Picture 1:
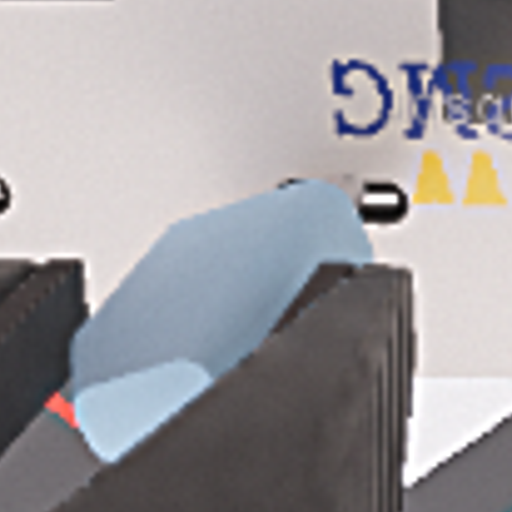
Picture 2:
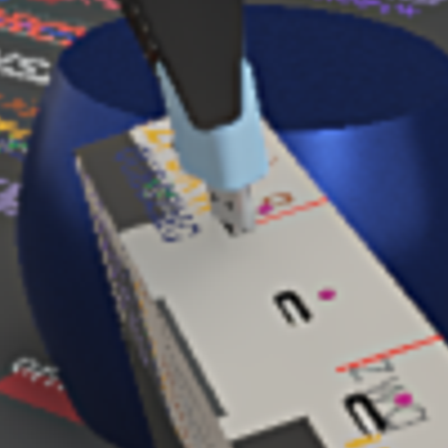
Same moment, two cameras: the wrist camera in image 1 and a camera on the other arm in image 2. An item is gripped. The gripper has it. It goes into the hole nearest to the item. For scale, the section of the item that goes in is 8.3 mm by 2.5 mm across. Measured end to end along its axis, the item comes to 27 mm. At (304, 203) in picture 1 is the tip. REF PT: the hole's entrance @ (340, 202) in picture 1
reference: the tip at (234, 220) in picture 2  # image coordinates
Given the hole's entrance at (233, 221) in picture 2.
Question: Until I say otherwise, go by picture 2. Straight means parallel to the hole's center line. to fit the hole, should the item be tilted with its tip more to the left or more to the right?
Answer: right
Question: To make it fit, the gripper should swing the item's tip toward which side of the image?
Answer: Right
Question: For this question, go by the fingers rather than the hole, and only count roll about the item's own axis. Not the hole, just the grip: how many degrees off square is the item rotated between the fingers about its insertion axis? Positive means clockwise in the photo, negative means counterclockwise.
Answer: -19°
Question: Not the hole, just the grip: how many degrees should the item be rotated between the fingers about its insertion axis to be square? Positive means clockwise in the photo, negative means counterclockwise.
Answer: 19°
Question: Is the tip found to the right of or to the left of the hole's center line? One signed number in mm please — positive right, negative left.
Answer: 0.1
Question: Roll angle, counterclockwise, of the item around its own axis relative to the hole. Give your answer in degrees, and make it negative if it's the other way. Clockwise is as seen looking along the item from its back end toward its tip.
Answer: 19
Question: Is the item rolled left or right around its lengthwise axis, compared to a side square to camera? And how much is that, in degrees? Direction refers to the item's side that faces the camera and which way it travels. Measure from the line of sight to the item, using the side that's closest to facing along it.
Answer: Can't tell exactly from this view: probably between 9° right and 41° right. I'd look again from closer, or from another side.
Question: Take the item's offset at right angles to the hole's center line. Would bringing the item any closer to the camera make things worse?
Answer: Yes
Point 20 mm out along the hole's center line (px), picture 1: (233, 332)
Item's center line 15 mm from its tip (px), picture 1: (225, 309)
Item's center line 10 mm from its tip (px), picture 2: (220, 150)
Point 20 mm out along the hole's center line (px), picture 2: (198, 81)
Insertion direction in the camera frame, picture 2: [0.28, 0.87, 0.40]
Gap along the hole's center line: 1.0 mm
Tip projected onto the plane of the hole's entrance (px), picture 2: (236, 227)
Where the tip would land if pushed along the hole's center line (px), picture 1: (309, 198)
